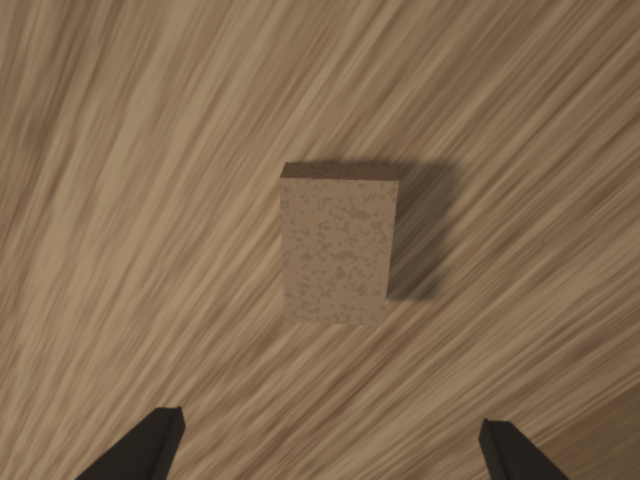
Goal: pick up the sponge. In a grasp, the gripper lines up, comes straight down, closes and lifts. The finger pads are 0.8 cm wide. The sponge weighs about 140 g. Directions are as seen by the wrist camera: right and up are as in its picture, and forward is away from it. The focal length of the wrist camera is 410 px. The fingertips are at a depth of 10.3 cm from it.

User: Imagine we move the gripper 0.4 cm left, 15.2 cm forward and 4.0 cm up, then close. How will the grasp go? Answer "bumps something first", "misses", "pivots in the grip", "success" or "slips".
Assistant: bumps something first

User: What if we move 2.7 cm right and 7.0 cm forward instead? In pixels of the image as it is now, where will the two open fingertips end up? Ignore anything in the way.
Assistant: (302, 345) and (479, 351)

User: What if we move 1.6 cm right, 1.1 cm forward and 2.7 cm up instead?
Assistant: (254, 302) and (523, 310)
